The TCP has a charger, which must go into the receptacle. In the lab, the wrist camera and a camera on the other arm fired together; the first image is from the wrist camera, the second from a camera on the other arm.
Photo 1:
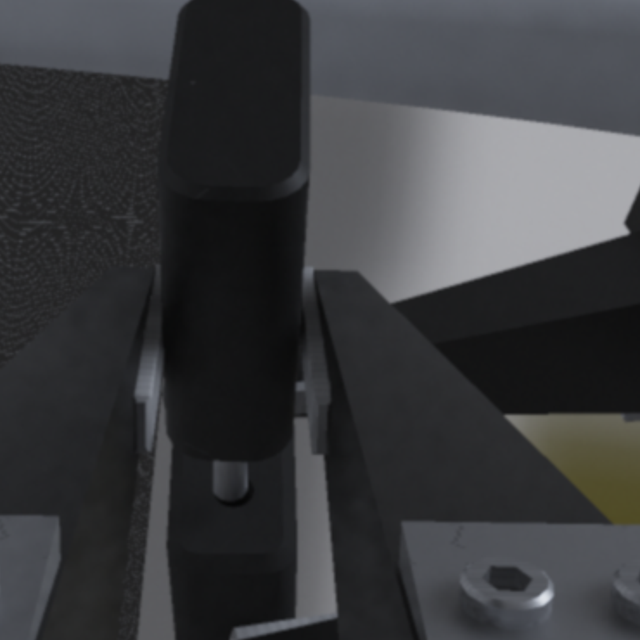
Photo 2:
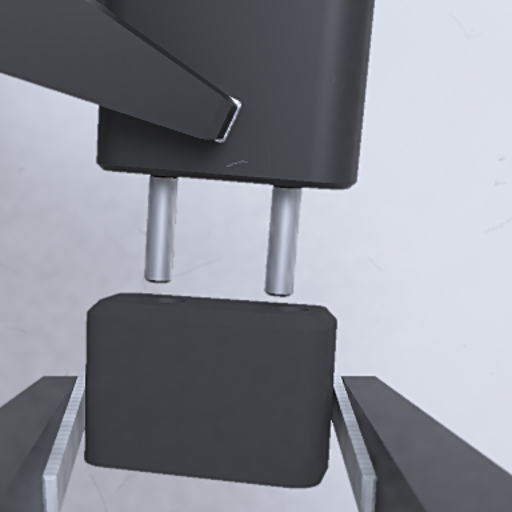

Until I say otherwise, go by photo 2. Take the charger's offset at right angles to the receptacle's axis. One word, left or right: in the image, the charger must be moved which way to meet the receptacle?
right
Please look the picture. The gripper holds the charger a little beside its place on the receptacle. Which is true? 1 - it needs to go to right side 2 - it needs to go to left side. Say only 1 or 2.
1
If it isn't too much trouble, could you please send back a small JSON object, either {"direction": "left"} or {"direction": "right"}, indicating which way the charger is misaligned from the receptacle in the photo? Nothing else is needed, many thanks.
{"direction": "left"}
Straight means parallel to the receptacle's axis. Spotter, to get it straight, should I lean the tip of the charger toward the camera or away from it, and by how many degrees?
Toward the camera, 2°
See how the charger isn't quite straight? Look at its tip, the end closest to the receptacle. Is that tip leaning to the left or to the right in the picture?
Left
